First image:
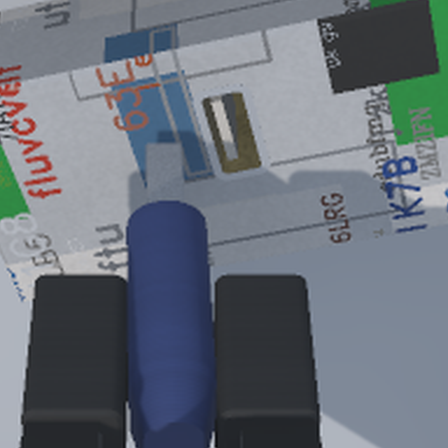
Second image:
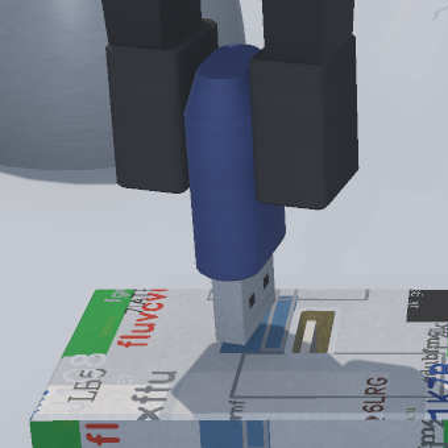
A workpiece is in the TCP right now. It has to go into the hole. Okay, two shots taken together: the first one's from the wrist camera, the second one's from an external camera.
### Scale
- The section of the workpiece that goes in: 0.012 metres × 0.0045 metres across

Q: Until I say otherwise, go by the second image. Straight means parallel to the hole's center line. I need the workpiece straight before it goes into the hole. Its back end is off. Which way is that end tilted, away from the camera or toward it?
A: Toward the camera.
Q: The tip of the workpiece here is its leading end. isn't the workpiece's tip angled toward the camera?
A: no
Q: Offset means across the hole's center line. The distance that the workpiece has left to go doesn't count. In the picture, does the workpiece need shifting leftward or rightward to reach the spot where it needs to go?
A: It needs shifting rightward.
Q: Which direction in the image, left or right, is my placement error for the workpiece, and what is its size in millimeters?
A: Left, 9.7 mm
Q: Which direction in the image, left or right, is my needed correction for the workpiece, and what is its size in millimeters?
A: Right, 9.7 mm
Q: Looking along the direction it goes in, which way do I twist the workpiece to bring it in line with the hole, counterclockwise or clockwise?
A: Twist it 14° counterclockwise.
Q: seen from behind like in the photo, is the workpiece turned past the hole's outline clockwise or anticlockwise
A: clockwise
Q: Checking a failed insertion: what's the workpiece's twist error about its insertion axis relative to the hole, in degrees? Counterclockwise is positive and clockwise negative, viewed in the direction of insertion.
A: -14°
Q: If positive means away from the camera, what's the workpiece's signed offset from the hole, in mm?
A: -0.8 mm
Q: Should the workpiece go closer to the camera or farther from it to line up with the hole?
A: Farther
